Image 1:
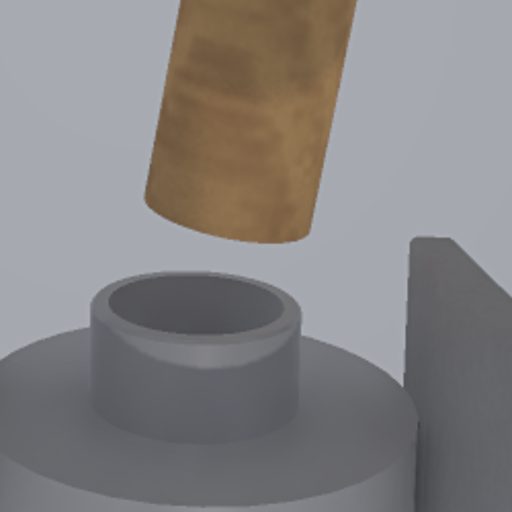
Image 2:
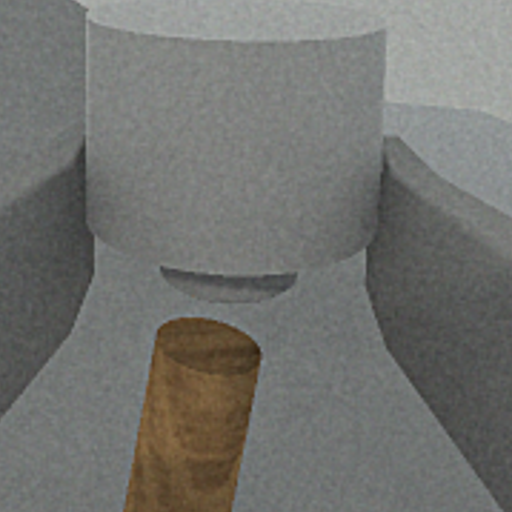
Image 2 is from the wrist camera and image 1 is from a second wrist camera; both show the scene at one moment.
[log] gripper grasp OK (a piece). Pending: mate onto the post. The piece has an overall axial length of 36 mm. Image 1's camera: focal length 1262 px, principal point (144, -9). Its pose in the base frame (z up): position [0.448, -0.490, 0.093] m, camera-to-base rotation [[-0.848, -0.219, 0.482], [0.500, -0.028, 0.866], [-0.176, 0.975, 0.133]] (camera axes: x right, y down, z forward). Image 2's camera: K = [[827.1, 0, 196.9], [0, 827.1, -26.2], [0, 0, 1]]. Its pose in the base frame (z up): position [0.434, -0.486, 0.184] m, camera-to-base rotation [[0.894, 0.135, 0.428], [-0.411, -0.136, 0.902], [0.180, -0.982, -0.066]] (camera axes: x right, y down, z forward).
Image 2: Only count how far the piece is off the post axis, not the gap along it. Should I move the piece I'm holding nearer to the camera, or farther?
I should move it nearer.
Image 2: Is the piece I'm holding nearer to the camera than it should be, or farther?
It's farther than it should be.
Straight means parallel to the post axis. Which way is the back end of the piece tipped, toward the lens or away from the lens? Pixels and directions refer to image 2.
Toward the lens
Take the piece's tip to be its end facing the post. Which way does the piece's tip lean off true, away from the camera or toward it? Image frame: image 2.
Away
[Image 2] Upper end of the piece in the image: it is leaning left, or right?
left
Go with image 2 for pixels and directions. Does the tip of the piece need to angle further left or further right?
Further left
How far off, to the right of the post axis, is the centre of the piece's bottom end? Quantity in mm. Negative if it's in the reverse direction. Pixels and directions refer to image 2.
0.8
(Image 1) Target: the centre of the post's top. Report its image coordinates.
(226, 212)
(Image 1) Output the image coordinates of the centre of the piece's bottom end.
(195, 302)
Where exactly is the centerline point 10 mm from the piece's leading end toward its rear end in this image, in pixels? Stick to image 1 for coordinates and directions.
(193, 408)
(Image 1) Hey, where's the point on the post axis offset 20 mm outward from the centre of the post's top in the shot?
(185, 422)
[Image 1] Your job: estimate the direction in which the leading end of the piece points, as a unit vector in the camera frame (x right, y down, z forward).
[0.02, -1.00, -0.09]
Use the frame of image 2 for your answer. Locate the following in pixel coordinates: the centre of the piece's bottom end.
(228, 270)
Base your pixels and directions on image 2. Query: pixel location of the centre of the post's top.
(208, 344)
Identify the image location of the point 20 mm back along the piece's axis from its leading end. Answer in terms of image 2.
(232, 132)
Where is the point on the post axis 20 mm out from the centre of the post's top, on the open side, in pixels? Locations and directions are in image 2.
(235, 206)
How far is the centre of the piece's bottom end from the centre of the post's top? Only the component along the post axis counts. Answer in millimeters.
9.8 mm
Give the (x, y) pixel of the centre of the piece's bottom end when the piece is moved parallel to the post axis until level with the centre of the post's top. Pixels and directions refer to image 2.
(216, 336)
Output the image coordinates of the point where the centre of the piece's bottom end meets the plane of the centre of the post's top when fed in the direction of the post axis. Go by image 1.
(215, 201)
